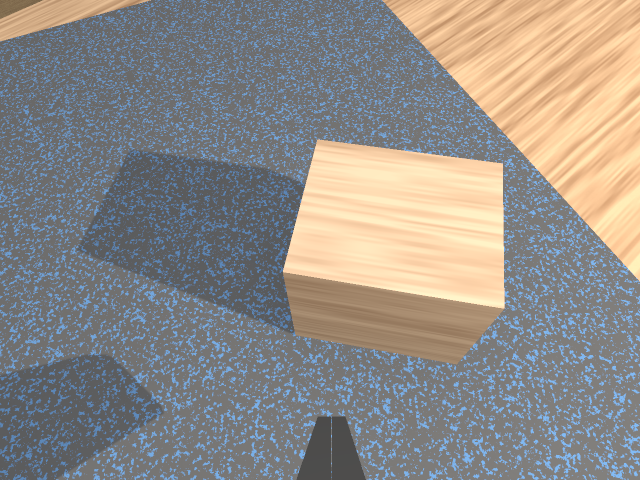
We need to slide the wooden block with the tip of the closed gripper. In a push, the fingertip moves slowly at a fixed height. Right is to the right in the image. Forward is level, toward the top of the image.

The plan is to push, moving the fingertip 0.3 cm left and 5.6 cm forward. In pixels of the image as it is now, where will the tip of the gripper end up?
[319, 251]

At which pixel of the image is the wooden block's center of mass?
[390, 256]

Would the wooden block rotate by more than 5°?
Yes.

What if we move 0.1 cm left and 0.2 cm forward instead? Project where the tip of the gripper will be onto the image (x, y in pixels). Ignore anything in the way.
[329, 432]

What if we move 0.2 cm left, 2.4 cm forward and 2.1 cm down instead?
[323, 369]
